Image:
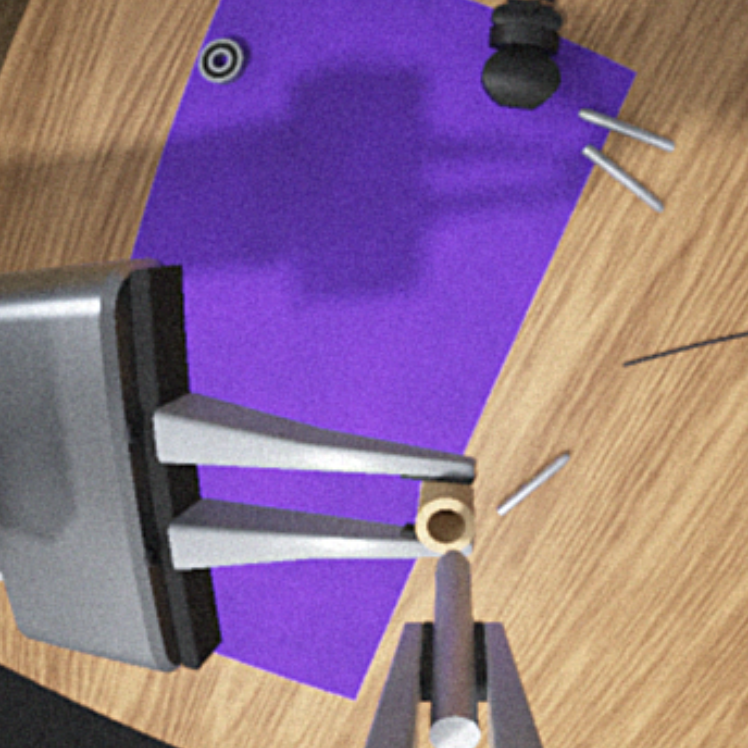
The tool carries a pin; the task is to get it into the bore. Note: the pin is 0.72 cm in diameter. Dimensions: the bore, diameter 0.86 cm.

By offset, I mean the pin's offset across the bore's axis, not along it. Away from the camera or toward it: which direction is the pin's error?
Away from the camera.
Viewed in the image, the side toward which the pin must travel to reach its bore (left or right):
Left
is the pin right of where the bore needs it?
yes
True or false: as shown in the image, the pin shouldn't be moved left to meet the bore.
False
